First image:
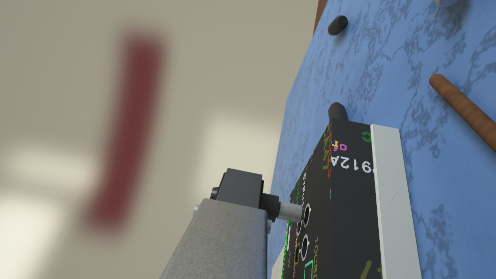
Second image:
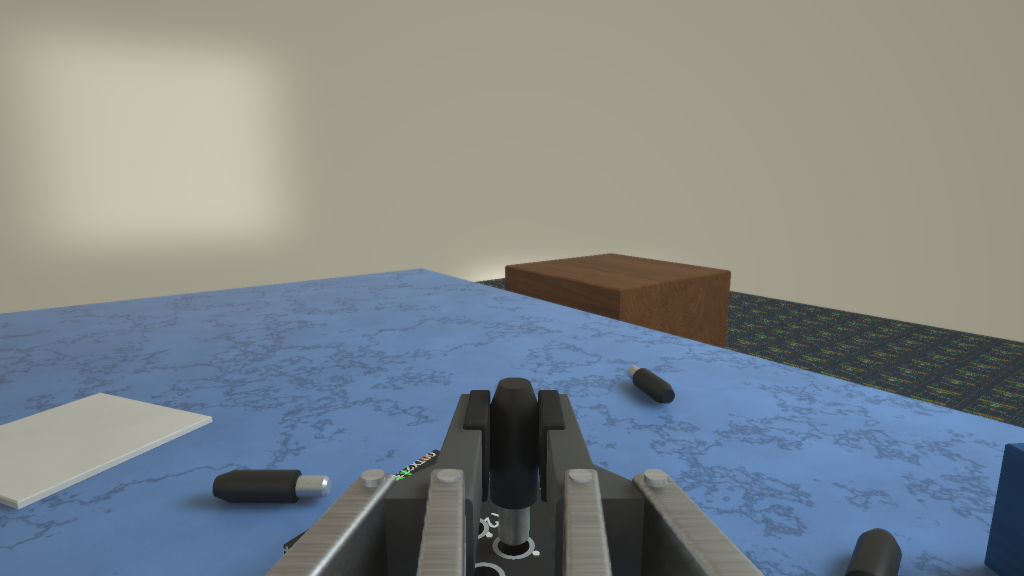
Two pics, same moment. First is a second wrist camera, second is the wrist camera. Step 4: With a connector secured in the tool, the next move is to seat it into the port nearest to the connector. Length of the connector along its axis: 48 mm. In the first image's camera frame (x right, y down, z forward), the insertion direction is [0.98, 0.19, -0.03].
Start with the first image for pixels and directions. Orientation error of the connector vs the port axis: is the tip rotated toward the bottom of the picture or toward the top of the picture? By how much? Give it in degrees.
0 degrees

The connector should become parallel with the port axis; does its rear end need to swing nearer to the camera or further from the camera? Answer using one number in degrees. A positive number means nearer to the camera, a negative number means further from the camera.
0
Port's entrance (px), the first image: (306, 215)
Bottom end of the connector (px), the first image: (302, 214)
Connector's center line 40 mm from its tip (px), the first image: (227, 199)
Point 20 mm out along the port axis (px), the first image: (268, 207)
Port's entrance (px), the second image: (513, 545)
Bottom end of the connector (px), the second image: (513, 539)
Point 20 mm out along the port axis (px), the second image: (513, 483)
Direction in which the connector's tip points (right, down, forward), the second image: [-0.01, 0.98, 0.20]
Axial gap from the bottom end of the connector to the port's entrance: 2.1 mm
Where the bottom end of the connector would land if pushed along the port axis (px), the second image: (513, 545)
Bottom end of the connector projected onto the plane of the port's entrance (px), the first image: (306, 215)

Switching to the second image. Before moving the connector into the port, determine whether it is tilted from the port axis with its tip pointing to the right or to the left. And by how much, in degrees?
0 degrees

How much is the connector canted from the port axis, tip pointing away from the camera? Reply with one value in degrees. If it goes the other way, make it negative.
0
